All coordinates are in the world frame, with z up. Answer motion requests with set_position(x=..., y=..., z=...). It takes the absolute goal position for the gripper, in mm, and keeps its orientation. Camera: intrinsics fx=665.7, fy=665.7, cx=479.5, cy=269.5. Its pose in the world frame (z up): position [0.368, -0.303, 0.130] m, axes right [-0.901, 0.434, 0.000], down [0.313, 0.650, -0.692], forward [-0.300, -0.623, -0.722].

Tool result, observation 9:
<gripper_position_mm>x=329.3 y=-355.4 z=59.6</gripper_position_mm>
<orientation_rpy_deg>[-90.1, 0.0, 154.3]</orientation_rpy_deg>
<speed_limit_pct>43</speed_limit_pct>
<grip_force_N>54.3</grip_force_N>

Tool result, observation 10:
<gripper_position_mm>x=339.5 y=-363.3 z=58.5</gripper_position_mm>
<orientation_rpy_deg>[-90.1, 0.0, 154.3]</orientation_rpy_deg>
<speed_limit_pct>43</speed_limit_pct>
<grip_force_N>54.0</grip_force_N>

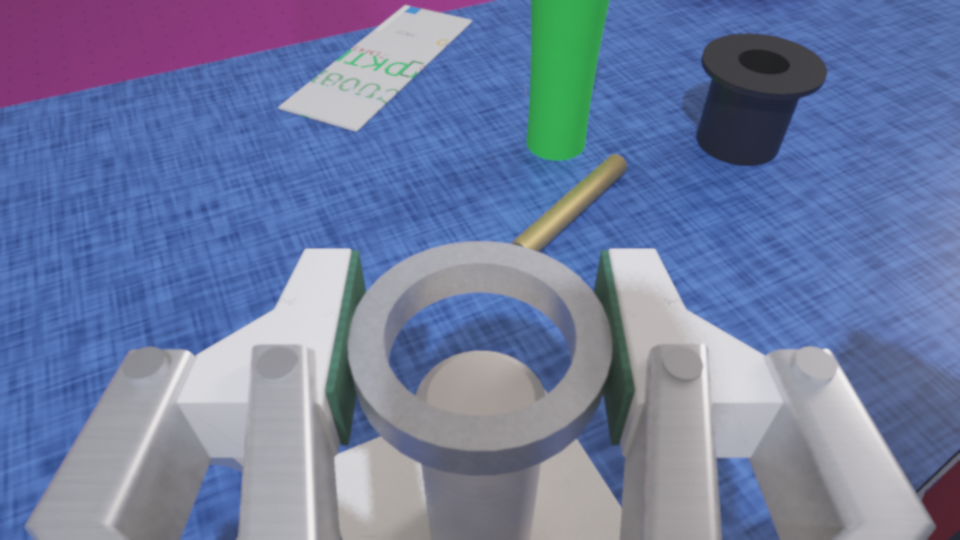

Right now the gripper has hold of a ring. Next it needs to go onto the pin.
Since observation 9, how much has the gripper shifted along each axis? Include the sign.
x=10.2 y=-7.9 z=-1.1
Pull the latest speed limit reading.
43%
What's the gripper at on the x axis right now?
339.5 mm
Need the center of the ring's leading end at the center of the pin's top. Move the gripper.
set_position(x=340.0, y=-361.9, z=51.9)
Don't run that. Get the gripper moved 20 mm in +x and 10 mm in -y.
set_position(x=359.5, y=-373.3, z=58.5)
